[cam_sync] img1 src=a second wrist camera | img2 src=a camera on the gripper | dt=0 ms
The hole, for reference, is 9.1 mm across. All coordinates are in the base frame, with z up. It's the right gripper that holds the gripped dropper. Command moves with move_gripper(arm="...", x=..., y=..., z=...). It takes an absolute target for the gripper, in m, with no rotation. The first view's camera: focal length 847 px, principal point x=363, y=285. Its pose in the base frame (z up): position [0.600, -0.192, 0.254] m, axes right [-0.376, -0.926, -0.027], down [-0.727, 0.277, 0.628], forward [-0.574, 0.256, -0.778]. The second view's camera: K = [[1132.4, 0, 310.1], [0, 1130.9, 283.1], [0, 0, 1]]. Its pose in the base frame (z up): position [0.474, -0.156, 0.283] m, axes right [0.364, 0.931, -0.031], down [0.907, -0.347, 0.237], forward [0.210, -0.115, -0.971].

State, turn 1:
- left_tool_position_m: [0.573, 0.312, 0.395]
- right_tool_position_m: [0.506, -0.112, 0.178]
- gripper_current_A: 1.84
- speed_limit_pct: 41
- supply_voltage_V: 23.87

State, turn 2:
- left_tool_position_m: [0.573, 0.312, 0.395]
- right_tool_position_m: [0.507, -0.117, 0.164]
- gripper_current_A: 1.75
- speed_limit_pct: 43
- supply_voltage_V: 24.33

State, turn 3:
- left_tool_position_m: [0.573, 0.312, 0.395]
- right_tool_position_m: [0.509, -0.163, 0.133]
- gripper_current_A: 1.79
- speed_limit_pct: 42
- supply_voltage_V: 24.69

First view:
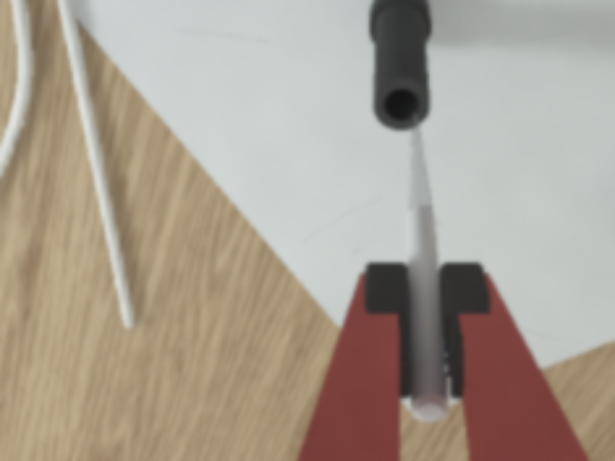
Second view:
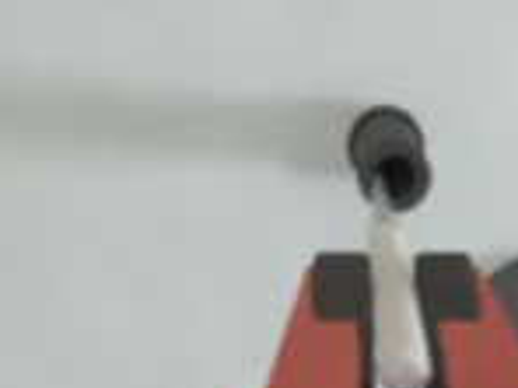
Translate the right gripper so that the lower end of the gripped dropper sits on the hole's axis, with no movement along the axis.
move_gripper(arm="right", x=0.511, y=-0.160, z=0.133)
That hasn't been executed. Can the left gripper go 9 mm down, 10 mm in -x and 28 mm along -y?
move_gripper(arm="left", x=0.563, y=0.284, z=0.386)
